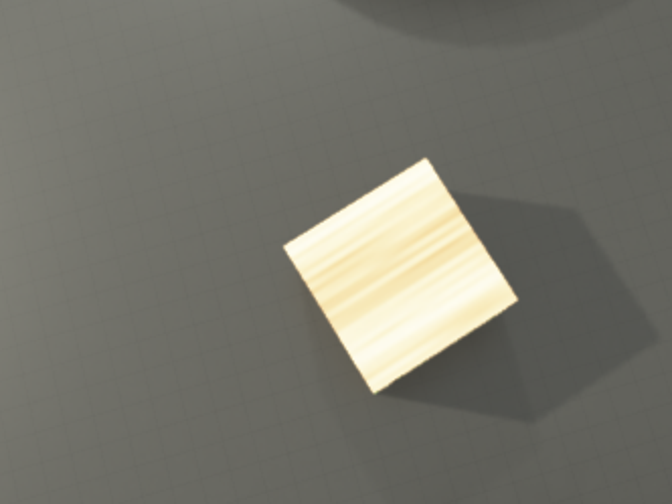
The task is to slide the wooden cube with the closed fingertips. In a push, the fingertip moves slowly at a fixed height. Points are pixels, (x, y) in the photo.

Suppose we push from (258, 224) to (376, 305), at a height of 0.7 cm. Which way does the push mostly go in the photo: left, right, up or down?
right

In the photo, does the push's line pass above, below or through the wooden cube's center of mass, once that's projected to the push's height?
Below it

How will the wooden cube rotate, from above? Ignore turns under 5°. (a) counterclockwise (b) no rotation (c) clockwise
a
